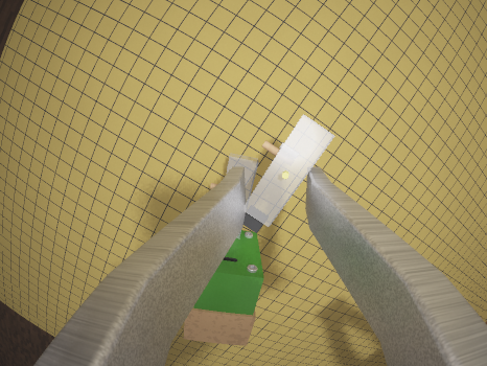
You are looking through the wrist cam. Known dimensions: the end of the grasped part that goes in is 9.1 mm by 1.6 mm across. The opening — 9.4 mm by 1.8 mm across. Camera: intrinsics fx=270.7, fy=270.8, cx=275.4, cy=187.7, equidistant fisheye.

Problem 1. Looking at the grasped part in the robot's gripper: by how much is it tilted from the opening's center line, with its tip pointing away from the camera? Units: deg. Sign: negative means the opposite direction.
-6
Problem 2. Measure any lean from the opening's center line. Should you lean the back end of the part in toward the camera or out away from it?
toward
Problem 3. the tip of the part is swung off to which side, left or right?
left
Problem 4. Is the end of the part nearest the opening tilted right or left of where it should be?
left
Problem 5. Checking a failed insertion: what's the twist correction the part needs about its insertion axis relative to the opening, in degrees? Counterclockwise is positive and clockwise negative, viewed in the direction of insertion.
16°
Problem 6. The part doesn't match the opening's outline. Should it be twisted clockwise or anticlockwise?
anticlockwise
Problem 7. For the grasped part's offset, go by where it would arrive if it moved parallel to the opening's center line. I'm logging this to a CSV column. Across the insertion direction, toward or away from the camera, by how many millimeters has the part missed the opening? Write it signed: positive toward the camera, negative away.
7
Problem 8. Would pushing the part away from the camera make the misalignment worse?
No
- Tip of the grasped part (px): (248, 227)
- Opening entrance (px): (227, 258)
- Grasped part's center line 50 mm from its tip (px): (315, 129)
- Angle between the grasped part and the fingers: 100 deg
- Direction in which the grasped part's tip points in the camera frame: [-0.56, 0.81, 0.19]
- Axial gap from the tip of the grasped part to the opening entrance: 24 mm
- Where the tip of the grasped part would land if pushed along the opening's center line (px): (238, 270)
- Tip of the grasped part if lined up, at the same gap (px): (235, 216)
